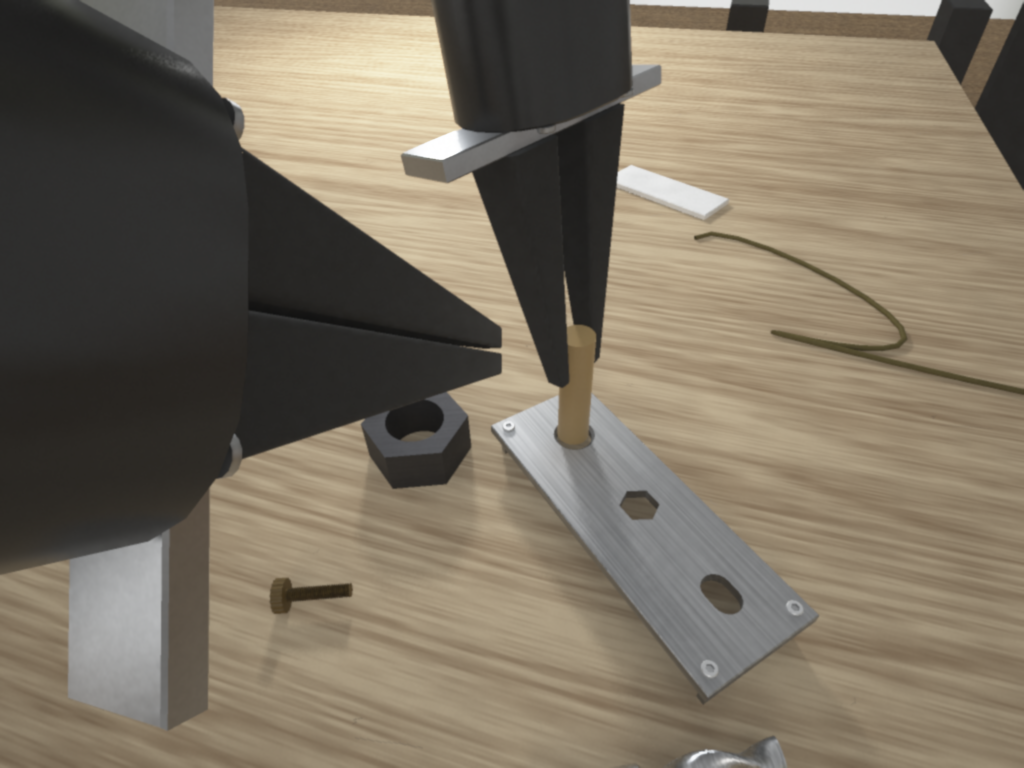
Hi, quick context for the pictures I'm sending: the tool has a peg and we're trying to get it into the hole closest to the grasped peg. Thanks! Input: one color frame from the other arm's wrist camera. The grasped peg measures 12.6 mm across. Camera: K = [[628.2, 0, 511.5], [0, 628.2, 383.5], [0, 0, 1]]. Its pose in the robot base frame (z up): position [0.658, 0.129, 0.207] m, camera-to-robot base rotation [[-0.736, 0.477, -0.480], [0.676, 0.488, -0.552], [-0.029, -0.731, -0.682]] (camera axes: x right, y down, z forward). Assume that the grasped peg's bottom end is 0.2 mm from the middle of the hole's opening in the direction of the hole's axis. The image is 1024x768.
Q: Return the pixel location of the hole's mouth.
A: (574, 434)
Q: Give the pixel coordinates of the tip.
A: (572, 433)
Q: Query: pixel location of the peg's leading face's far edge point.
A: (573, 422)
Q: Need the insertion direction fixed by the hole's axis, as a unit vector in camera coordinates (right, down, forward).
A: [0.03, 0.73, 0.68]
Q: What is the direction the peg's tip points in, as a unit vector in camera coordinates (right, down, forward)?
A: [0.03, 0.73, 0.68]
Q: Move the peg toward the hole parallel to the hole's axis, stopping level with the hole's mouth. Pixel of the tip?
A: (572, 433)
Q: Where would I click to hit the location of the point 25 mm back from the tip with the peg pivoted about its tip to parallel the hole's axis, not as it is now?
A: (575, 388)
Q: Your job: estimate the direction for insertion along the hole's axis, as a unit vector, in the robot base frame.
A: [0.00, 0.00, -1.00]
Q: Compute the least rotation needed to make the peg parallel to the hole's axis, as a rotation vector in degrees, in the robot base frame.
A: [0, 0, 0]
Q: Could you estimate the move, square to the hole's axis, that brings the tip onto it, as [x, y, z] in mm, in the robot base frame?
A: [0.0, 0.7, 0.0]
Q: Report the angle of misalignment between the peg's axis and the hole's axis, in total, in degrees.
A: 0
